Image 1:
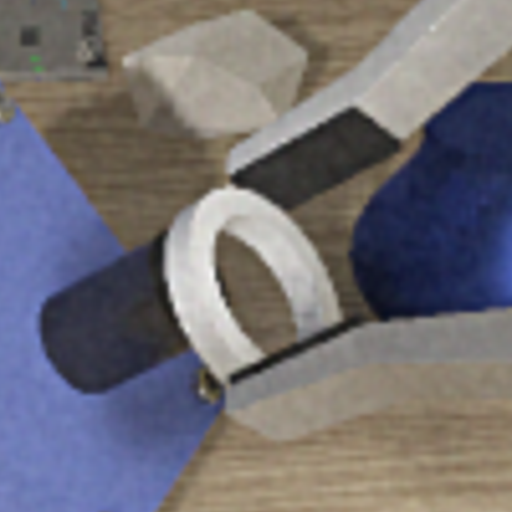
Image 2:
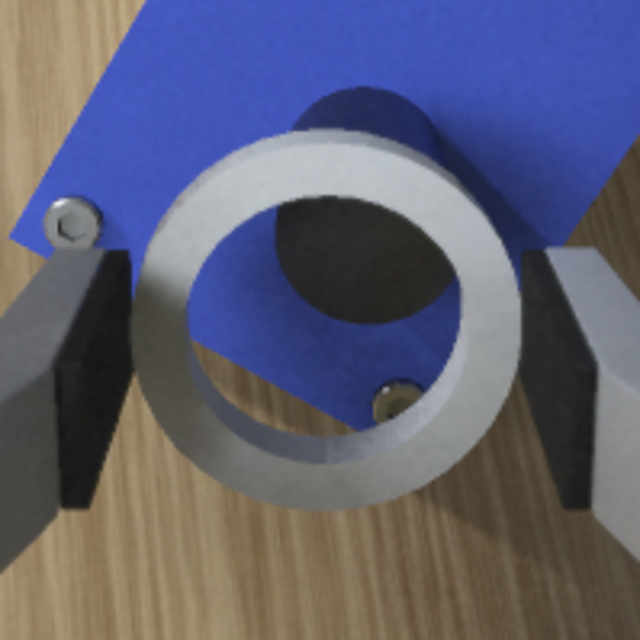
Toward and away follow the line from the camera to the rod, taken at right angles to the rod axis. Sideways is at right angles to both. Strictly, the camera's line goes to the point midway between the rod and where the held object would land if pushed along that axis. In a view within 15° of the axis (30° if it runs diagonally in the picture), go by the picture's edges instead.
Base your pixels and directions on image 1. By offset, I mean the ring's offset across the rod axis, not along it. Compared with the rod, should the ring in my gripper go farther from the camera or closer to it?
It should go closer to the camera.
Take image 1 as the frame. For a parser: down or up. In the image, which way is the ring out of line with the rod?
down
